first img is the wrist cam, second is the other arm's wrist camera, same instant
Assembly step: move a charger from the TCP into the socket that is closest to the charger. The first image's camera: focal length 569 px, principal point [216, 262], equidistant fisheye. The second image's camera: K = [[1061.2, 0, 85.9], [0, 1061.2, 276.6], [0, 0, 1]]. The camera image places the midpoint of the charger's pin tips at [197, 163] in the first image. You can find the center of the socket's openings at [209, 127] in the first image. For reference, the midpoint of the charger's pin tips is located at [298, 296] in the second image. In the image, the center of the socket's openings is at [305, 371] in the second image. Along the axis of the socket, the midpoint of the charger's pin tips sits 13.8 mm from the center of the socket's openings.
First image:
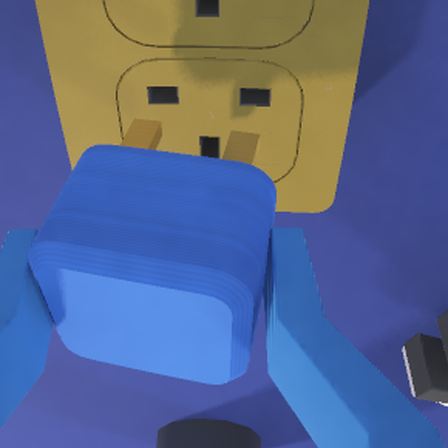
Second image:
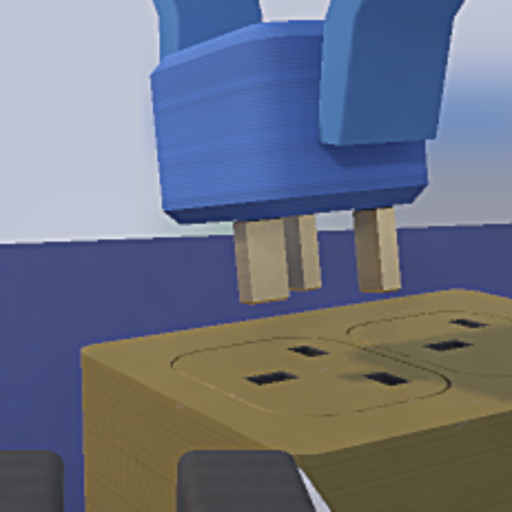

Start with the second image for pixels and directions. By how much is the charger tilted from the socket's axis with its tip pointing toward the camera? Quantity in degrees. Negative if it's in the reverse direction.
7.3

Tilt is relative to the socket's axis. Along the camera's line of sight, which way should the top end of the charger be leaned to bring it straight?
Toward the camera

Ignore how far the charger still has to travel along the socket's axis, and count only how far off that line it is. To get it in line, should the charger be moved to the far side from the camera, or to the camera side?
To the camera side, 1.4 mm.

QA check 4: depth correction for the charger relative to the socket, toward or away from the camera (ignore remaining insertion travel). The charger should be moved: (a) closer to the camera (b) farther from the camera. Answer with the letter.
a

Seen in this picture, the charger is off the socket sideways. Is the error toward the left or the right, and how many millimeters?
Toward the left, 1.4 mm

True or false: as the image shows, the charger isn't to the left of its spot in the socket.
False

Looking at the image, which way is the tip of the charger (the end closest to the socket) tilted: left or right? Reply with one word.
right

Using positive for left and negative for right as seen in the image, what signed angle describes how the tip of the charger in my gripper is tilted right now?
-5.8°
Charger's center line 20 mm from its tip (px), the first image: [174, 225]
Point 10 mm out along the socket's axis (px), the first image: [206, 152]
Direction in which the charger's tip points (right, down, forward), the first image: [0.21, -0.76, 0.61]
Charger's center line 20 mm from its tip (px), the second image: [289, 187]
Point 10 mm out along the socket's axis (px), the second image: [305, 318]
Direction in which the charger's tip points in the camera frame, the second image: [0.10, 0.99, 0.05]
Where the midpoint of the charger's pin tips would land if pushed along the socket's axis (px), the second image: [297, 369]
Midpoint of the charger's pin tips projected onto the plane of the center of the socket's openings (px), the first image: [201, 127]
